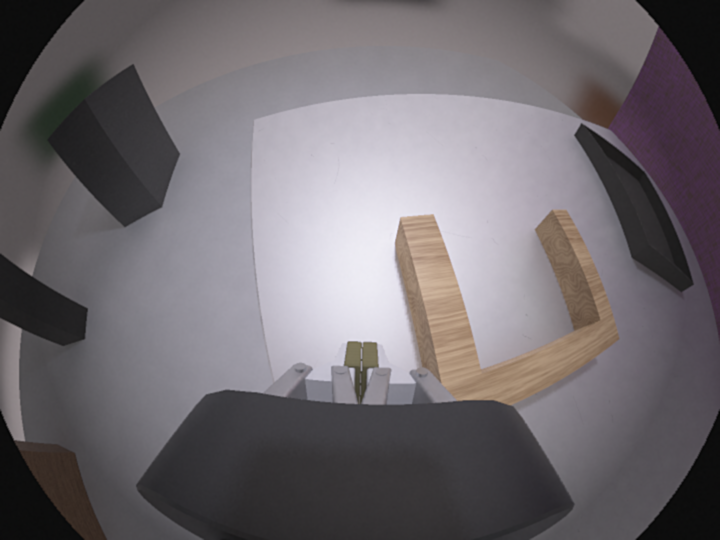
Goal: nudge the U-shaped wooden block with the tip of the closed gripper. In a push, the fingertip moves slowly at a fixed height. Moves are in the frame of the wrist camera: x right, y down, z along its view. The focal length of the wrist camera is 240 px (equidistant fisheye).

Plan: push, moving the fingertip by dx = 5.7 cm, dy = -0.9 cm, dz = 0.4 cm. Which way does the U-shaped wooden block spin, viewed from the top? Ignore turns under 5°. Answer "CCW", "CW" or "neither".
neither

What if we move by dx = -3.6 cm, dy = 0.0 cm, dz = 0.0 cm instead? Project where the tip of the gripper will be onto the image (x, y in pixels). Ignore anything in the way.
(288, 360)

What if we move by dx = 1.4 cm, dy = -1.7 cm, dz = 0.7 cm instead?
(390, 326)

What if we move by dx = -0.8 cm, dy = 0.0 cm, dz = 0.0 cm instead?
(344, 363)
